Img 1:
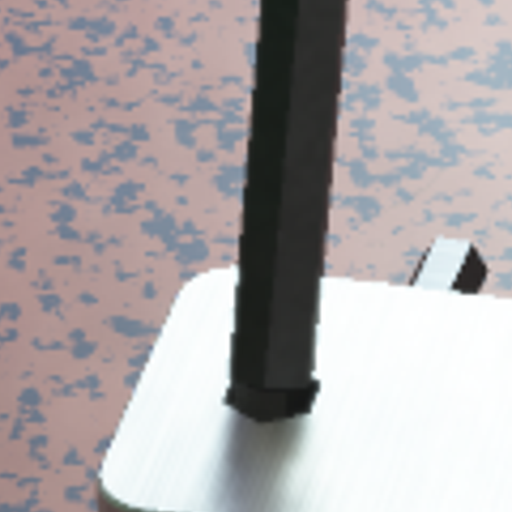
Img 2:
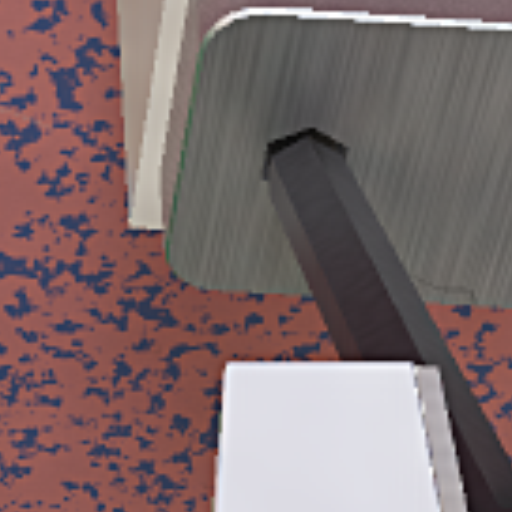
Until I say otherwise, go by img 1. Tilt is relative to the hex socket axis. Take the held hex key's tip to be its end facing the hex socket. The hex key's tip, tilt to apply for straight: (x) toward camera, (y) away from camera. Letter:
y

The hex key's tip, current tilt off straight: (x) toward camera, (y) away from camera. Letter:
x

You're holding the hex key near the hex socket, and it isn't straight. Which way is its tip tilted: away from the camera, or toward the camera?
toward

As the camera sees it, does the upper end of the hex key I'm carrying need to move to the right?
No

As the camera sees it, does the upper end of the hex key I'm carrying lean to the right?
Yes

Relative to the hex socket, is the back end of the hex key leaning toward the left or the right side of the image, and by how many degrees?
Toward the right side, 6.4 degrees
